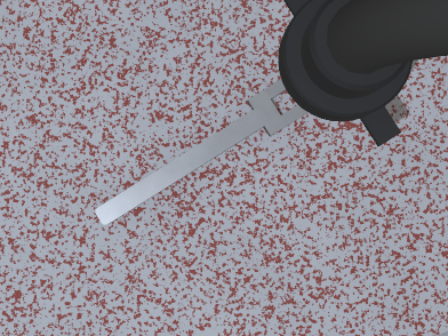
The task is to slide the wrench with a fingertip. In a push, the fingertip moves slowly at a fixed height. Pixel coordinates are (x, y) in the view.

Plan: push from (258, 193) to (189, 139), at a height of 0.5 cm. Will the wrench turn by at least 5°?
No
